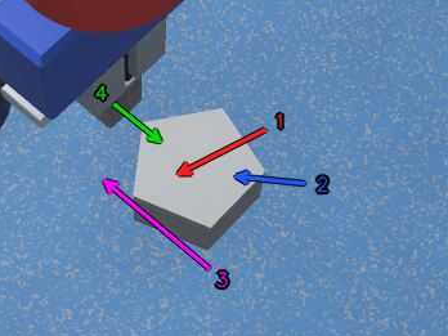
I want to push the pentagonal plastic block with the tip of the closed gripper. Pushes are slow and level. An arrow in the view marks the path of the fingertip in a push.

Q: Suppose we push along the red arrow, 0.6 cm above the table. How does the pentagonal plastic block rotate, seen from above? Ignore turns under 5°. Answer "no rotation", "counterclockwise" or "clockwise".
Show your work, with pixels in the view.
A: The push goes from (264, 130) to (179, 173).
In the view, it goes mostly left.
The center of mass is at (193, 177). Projected to the push's height, it's at (193, 183).
The push's line passes above the center of mass.
Pushing left, above the center of mass, turns it counterclockwise.
Answer: counterclockwise
